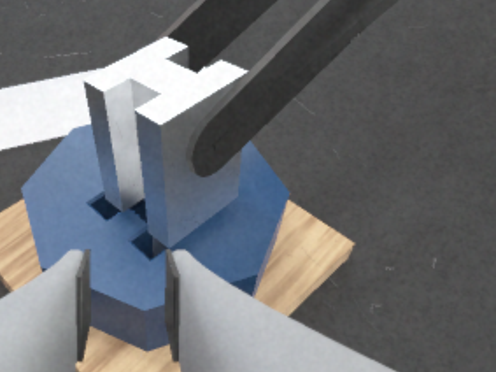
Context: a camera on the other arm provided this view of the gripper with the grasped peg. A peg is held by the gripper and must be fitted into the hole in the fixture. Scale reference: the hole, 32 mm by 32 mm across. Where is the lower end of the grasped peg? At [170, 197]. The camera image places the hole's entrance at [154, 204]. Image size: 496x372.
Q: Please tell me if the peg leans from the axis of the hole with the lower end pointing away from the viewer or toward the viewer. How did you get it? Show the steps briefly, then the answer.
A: Lower end at [170, 197]
30 mm back along its center line: [166, 125]
If it were straight, that would be at [171, 129]
The difference has a component of 4.4 px away from the viewer
At about 2.21 px/mm, that's 4.4 / 2.21 = 2.0 mm
Its top leans asin(2.0 / 30) = 4° that way, so its lower end points toward the viewer
So: Toward
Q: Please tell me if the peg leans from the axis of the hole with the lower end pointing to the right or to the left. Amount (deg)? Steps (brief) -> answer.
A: Lower end at [170, 197]
30 mm back along its center line: [166, 125]
If it were straight, that would be at [171, 129]
The difference has a component of 4.9 px to the left
At about 3.42 px/mm, that's 4.9 / 3.42 = 1.4 mm
Its top leans asin(1.4 / 30) = 3° that way, so its lower end points to the right
So: 3° right
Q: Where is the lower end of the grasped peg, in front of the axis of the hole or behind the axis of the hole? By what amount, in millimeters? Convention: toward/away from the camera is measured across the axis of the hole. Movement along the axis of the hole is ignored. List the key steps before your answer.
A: Lower end at [170, 197], hole at [154, 204]
Gap along the axis ≈ 4.0 mm
Pushed straight in, it lands at [170, 205]
Its miss has a component of 1.6 px toward the viewer
Scale that way ≈ 2.18 px/mm
Offset = 1.6 / 2.18 = 0.7 mm
So: 0.7 mm in front
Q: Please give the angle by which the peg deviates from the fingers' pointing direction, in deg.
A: 74
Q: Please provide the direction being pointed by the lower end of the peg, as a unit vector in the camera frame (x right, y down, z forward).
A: [0.10, 0.70, 0.71]
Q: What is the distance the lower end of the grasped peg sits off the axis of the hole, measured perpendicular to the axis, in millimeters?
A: 5.7
